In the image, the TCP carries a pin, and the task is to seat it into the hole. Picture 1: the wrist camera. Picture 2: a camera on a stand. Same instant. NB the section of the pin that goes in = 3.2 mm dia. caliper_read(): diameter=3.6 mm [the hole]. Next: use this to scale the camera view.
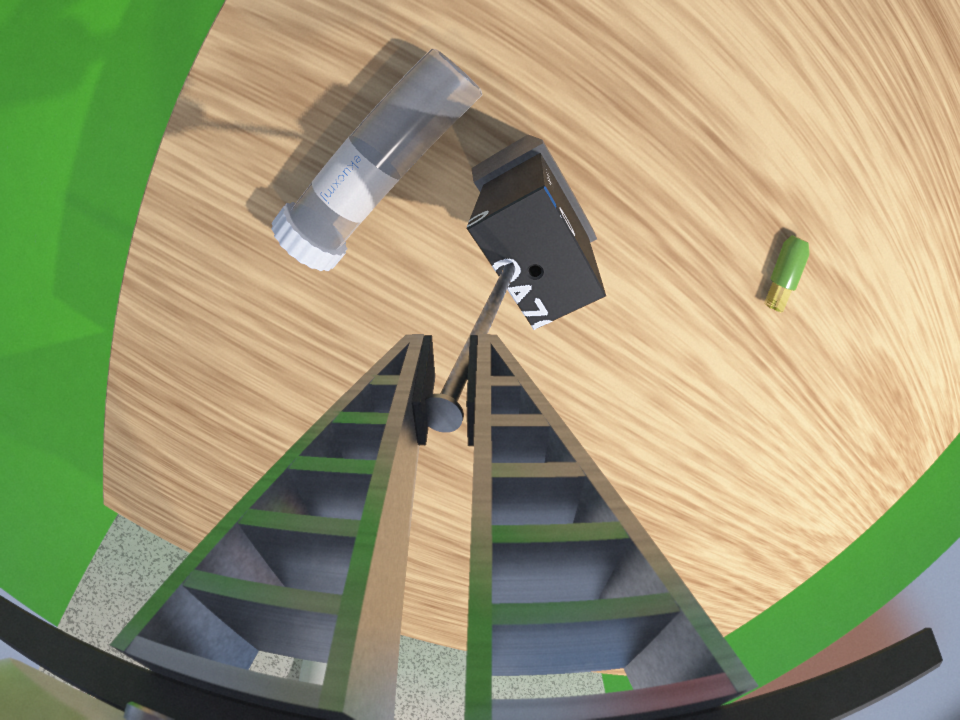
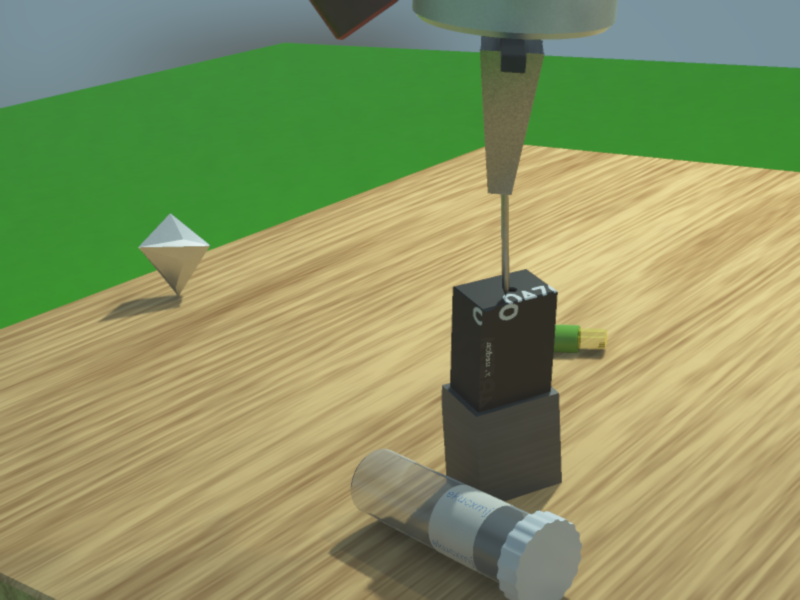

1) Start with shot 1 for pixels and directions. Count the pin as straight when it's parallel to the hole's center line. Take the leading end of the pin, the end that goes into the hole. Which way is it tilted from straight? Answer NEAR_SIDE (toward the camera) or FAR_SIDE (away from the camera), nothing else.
FAR_SIDE

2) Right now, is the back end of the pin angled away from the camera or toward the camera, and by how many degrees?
Toward the camera, 3 degrees

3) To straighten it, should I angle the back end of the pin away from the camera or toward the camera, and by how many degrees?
Away from the camera, 3 degrees

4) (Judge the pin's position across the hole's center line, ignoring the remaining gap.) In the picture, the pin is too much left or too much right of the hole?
Too much left

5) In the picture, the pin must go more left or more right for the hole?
More right

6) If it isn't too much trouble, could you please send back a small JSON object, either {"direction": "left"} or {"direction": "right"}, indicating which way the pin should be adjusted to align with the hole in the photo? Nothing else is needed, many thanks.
{"direction": "right"}

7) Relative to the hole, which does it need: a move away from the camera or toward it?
away

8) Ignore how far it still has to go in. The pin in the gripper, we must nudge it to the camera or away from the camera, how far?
Away from the camera, 2.5 mm.

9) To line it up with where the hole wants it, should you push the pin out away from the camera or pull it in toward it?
Push out

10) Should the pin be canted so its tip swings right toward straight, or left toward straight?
Left

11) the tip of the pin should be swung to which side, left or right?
left
